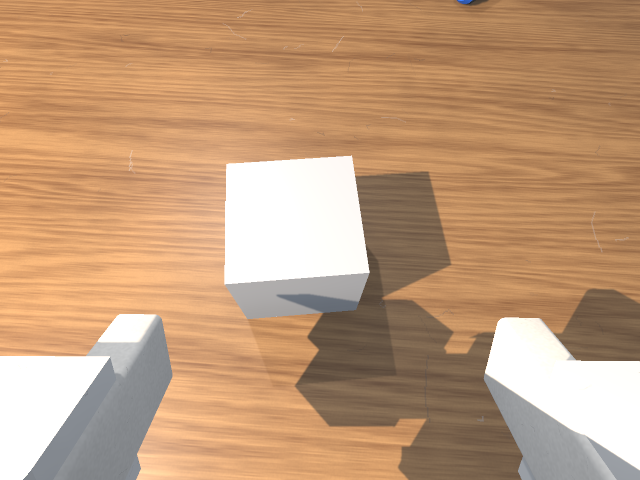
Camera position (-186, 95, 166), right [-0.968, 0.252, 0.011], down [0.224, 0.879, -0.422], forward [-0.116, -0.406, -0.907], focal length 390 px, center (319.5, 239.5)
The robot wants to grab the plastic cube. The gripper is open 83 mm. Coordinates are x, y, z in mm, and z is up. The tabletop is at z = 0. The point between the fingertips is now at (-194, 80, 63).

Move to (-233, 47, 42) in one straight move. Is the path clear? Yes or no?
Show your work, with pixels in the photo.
Path of the gripper's tip: (329, 349) to (410, 239)
Height above the table: 63 mm to 42 mm
After 34 mm, a finger hits the plastic cube at (224, 283).
Answer: No
